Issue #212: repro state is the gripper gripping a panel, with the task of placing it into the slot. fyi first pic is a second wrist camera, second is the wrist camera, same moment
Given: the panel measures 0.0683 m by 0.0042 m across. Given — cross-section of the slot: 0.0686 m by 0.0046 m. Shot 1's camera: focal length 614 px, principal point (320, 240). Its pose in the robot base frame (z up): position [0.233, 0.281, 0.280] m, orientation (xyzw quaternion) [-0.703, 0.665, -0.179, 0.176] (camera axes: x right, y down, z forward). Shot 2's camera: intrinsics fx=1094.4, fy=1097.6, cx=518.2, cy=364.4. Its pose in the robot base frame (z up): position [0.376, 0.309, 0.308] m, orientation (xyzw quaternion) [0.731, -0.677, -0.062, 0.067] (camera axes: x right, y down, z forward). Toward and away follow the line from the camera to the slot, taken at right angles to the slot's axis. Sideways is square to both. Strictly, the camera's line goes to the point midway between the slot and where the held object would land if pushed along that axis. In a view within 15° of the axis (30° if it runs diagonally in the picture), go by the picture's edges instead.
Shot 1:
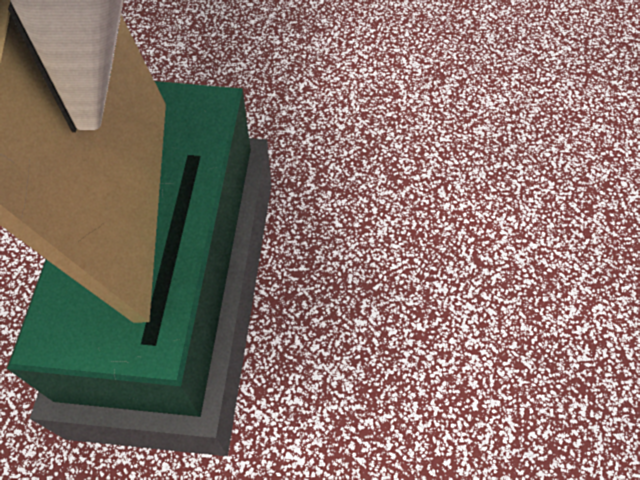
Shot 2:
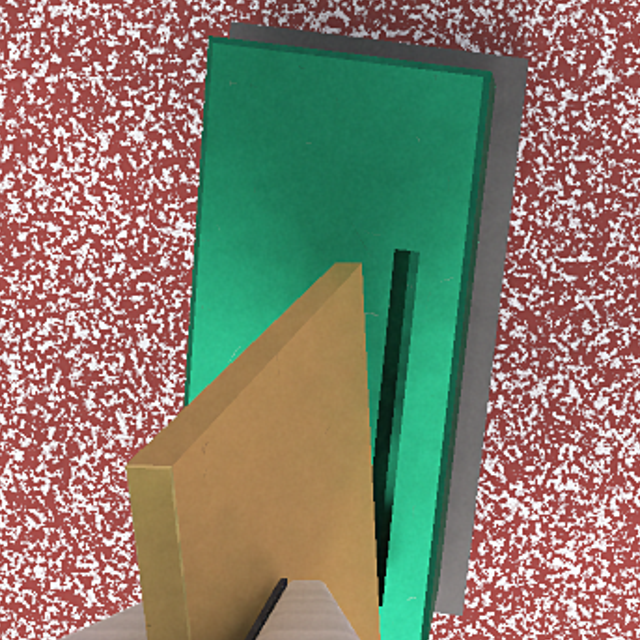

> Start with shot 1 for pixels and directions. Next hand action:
Swing the panel's back end 7° to the right and 5° away from the viewer, pivoting on its leading end. Roll it 7° clockwise, as seen from its back end. Move the panel 2.1 mm to the right and 1.2 mm toward the viewer. Then guide it straight in.
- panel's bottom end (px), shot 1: (150, 206)
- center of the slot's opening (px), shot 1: (173, 242)
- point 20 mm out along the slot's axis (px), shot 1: (159, 208)
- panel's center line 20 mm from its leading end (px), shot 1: (127, 173)
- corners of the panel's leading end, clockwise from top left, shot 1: (152, 105), (165, 104), (149, 322), (133, 322)
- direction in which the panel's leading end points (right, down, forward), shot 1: [0.05, 0.37, 0.93]
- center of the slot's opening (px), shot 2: (388, 433)
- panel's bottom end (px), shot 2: (359, 462)
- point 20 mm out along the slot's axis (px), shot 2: (374, 461)
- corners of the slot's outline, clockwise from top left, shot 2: (394, 248), (419, 251), (382, 606), (358, 603)
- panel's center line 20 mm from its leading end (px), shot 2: (331, 514)
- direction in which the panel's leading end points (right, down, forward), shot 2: [0.07, -0.31, 0.95]
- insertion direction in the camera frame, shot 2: [0.00, -0.18, 0.98]
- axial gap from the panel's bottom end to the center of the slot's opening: 21.1 mm
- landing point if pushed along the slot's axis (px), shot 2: (375, 431)
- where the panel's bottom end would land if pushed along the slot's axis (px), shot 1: (165, 241)
